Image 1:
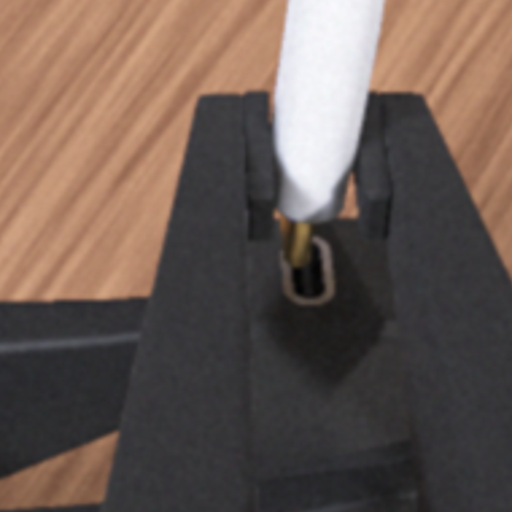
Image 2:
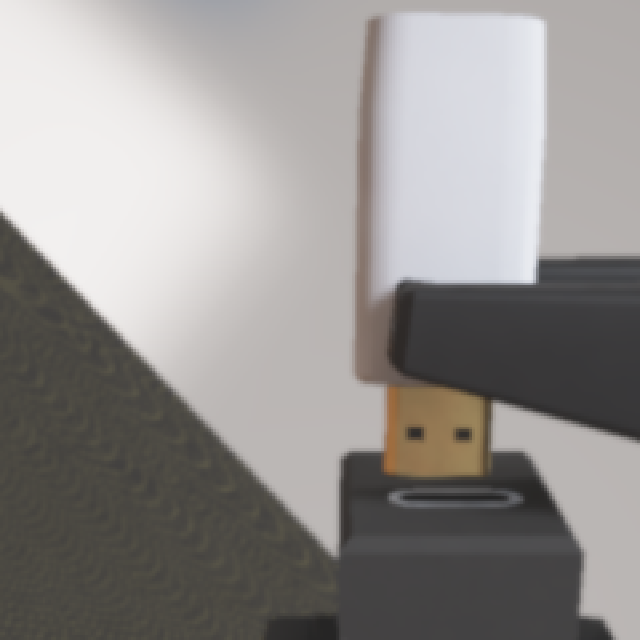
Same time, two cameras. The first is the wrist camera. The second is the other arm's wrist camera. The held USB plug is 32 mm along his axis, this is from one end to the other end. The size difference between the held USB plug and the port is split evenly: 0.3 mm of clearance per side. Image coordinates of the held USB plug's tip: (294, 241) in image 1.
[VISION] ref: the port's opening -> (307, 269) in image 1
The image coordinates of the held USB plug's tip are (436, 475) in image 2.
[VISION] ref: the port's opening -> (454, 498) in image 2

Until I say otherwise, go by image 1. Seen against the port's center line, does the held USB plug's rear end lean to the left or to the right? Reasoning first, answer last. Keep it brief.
Leading end at (294, 241)
20 mm back along its center line: (324, 61)
If it were straight, that would be at (300, 58)
The difference has a component of 24.9 px to the right
At about 11.55 px/mm, that's 24.9 / 11.55 = 2.2 mm
Its rear end leans asin(2.2 / 20) = 6° that way, so its leading end points to the left
Answer: Right

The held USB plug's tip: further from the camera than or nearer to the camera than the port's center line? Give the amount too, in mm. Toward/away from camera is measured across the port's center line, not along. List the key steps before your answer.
Image 1: leading end at (294, 241), port at (307, 269)
Image 2: leading end at (436, 475), port at (454, 498)
Let g be the gap along the axis, d the offset away from image 1's camera, and s the offset to the right in image 1
s ≈ -1.4 mm
In image 1 it looks 2.6 mm out along the axis: 0.78 g + 0.63 d = 2.6
In image 2 it looks -1.5 mm across the axis (right is positive): -1.0 d - 0.01 s = -1.5
Solving: g = 2.1 mm, d = 1.5 mm
Answer: Further, 1.5 mm

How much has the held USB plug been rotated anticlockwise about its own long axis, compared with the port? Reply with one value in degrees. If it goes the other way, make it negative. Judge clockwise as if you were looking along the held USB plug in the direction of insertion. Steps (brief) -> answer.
Across its leading end, its midline runs from (281, 240) to (306, 242)
Matched to the port, that would run from (281, 240) to (306, 242)
So it's rolled about 0°
Answer: 0

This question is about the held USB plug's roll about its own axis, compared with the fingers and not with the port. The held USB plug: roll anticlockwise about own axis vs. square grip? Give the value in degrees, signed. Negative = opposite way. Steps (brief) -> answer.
Across its leading end, its midline runs from (281, 240) to (306, 242)
Square in the fingers, that would run from (281, 240) to (306, 241)
So it's rolled about 0°
Answer: 0
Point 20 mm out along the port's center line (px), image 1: (314, 89)
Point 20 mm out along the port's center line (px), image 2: (464, 232)
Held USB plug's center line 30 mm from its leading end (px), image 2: (454, 49)
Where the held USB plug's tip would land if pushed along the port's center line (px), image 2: (435, 502)
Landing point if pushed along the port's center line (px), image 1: (293, 259)
